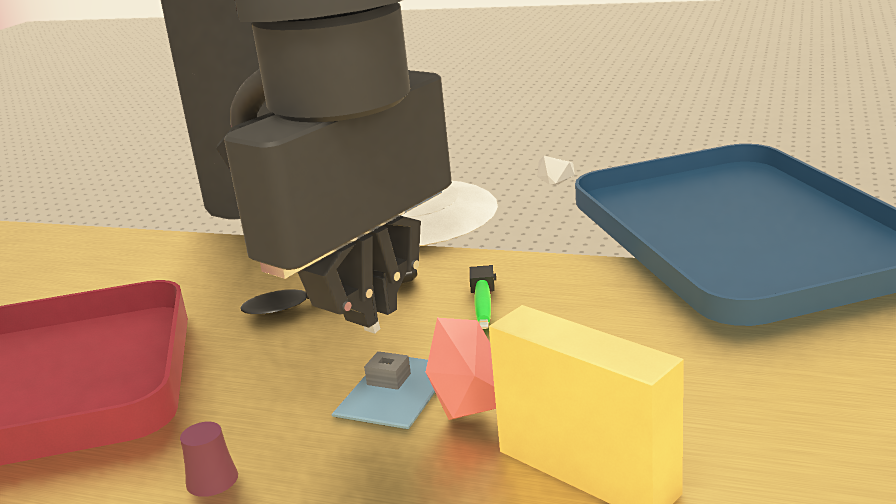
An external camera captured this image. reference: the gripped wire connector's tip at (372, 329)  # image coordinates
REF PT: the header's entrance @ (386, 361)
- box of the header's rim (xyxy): [377, 357, 395, 364]
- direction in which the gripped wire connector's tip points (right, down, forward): [0.15, 0.82, 0.55]
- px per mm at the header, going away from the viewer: 1.0
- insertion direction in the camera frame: [0.09, 0.90, 0.42]
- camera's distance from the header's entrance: 49.8 cm
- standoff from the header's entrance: 17.9 mm
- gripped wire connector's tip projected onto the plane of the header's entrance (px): (377, 359)
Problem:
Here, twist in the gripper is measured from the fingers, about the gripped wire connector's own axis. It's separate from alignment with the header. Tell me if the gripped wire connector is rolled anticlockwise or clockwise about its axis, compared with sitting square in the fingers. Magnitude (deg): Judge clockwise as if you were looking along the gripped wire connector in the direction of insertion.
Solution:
Unclear from this view: probably between 27.0° clockwise and 7.0° anticlockwise. A closer look or another angle would help.
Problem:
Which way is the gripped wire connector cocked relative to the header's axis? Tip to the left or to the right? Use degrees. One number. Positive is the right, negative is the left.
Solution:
4.9
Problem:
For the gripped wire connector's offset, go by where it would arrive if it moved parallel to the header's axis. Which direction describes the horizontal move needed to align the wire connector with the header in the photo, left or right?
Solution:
Right
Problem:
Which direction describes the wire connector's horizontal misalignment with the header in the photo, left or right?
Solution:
Left
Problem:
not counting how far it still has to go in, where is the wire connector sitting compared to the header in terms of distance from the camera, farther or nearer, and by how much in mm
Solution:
farther, 2.8 mm
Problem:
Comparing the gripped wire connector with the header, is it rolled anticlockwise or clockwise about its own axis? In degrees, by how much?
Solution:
Unclear from this view: somewhere between 20.0° clockwise and 14.0° anticlockwise. A closer look or another angle would help.
